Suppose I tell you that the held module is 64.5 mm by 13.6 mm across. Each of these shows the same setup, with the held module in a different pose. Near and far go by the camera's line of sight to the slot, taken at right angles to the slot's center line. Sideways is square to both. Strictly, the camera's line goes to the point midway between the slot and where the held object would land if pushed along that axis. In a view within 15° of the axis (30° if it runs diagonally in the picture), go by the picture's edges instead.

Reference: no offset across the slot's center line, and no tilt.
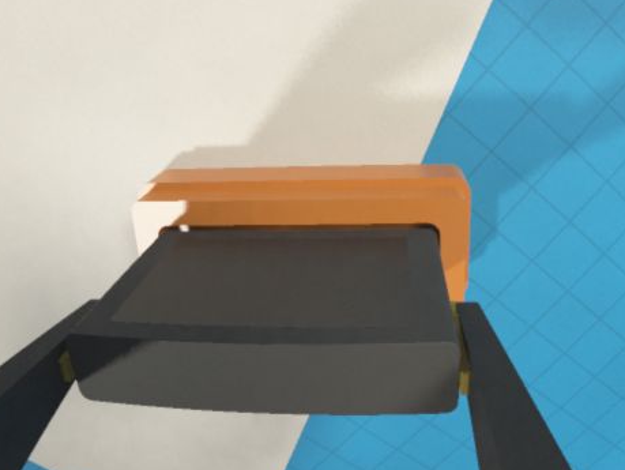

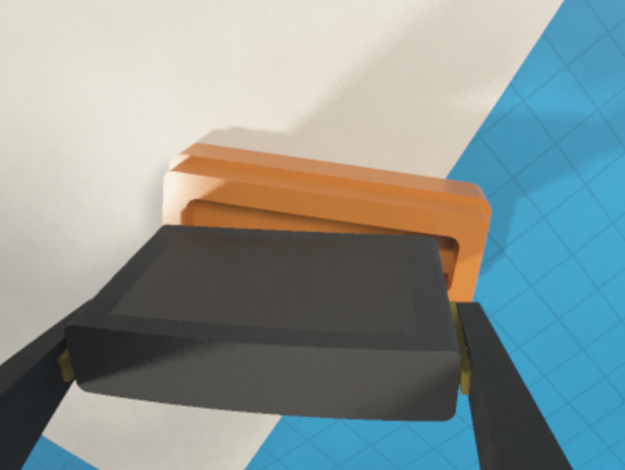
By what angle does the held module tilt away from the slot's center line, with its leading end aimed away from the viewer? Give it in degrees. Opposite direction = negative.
0
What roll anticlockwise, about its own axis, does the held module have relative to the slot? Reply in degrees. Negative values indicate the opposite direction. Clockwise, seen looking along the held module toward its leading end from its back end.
6
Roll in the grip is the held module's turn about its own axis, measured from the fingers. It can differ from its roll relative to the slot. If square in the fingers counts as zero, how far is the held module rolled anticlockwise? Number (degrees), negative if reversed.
-3
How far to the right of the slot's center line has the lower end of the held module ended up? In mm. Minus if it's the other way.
-5
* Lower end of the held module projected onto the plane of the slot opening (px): (298, 247)

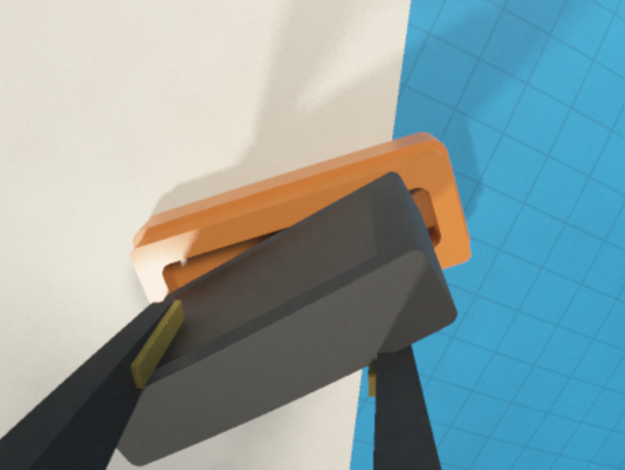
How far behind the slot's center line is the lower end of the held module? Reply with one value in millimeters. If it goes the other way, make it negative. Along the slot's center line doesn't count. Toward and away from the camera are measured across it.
0
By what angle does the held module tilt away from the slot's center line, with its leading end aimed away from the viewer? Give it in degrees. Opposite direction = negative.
-2
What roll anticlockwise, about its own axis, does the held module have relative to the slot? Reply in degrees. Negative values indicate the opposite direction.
13
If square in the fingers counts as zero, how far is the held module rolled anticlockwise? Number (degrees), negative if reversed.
28
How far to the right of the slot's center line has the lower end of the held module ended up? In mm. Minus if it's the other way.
-3
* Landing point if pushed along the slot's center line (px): (286, 257)

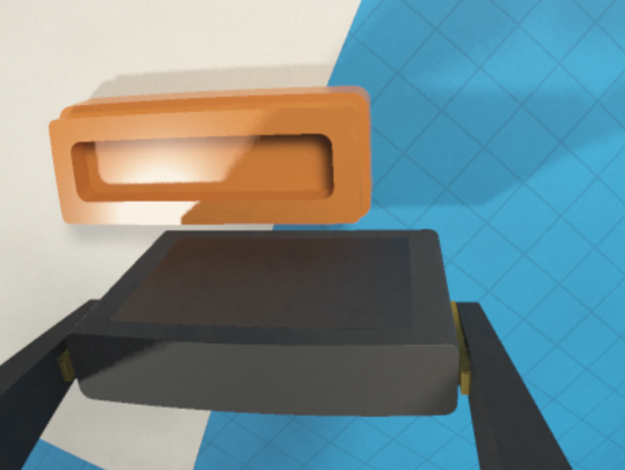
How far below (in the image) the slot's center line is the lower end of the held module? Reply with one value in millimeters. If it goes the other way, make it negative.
19
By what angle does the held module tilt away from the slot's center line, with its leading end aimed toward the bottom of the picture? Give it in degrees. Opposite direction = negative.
0
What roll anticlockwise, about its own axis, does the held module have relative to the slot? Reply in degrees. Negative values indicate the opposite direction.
0
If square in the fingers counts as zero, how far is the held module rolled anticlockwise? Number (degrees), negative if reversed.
0
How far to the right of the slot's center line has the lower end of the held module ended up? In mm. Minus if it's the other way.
25
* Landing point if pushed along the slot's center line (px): (300, 247)

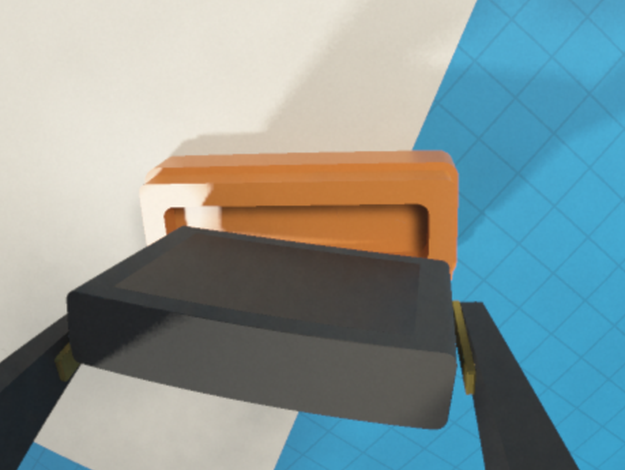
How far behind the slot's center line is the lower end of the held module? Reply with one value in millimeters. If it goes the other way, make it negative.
3
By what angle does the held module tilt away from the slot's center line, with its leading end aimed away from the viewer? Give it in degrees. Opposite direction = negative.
5
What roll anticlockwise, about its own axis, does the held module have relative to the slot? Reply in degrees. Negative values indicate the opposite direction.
-7
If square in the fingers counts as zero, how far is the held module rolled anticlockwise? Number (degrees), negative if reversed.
-7
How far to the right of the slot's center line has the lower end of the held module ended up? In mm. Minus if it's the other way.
6
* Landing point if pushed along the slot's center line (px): (312, 252)

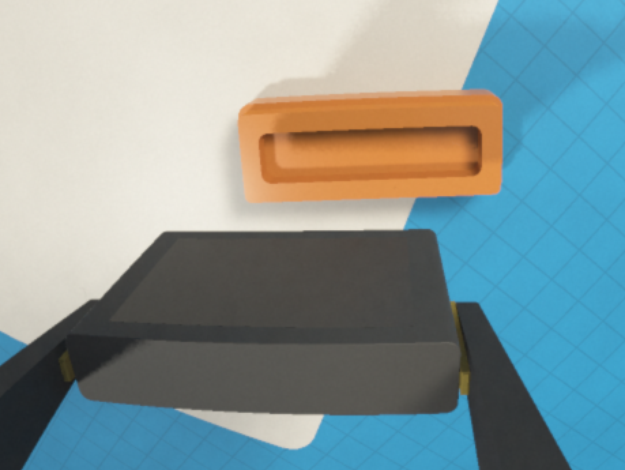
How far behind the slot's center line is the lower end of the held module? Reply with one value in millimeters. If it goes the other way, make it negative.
17
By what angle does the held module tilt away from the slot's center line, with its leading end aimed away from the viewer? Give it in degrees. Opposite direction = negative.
0
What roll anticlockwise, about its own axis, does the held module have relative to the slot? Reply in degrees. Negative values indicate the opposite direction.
-1
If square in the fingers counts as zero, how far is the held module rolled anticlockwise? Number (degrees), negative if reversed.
0
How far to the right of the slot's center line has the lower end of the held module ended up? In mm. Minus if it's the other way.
-12
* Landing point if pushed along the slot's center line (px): (317, 196)

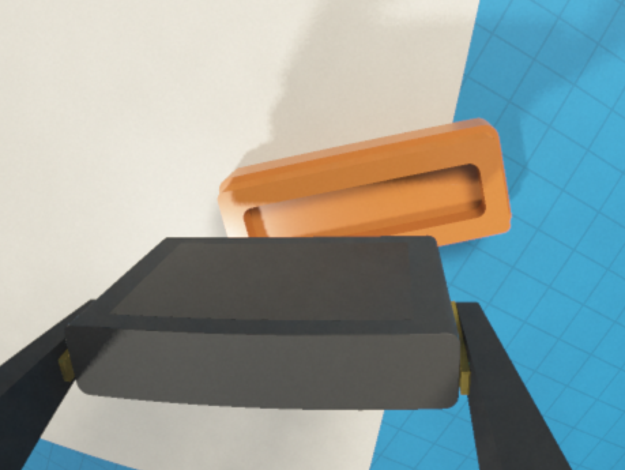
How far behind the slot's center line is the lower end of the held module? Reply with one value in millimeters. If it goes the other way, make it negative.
7
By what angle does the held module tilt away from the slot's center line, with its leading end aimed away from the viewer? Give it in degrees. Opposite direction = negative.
2
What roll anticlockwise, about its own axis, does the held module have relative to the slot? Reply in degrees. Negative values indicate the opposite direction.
-11
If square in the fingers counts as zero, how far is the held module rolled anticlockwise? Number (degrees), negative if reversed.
0
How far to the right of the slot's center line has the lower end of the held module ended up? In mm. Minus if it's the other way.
-13
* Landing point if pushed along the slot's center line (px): (311, 224)

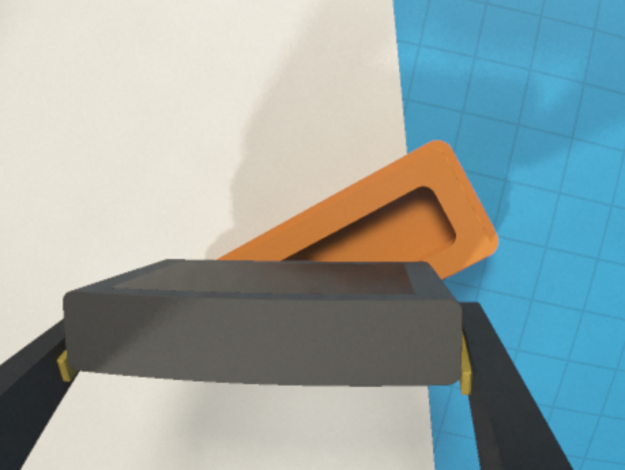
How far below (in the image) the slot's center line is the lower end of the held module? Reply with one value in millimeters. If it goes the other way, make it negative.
2
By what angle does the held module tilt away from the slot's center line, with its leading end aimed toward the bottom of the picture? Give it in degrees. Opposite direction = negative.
5
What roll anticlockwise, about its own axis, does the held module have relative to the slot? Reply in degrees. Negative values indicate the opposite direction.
-28
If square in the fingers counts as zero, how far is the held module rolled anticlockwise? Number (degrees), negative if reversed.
-1
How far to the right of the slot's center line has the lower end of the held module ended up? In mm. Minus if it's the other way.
-5
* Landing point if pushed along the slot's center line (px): (298, 284)
